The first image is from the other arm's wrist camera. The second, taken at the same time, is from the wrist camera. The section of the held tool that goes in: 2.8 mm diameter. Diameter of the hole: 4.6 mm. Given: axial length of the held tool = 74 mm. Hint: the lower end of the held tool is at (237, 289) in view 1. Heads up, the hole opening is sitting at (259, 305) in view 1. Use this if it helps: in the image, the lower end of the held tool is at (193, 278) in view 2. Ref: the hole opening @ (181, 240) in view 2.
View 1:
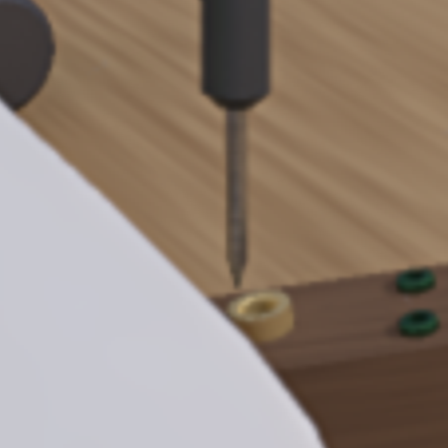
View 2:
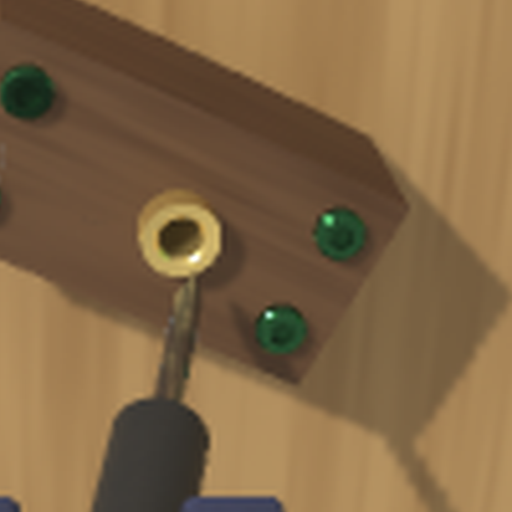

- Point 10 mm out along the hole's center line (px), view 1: (244, 237)
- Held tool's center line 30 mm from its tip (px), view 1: (235, 63)
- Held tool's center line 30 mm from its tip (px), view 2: (154, 462)
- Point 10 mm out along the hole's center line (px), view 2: (194, 286)
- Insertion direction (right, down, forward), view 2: [-0.01, -0.57, 0.82]
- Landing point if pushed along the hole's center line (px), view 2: (191, 272)
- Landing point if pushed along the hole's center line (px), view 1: (239, 298)
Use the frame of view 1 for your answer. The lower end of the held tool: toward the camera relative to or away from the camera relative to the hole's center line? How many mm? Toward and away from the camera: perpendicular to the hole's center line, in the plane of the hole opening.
Away, 3 mm
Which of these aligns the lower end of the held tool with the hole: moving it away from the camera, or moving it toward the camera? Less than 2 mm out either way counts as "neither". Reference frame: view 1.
Toward
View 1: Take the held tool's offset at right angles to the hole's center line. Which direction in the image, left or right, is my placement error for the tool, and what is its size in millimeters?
Left, 2 mm
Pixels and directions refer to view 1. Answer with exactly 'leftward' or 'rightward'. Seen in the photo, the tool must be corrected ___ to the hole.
rightward
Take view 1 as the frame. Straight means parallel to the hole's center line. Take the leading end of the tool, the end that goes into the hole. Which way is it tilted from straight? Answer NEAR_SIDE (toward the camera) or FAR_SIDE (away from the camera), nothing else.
NEAR_SIDE
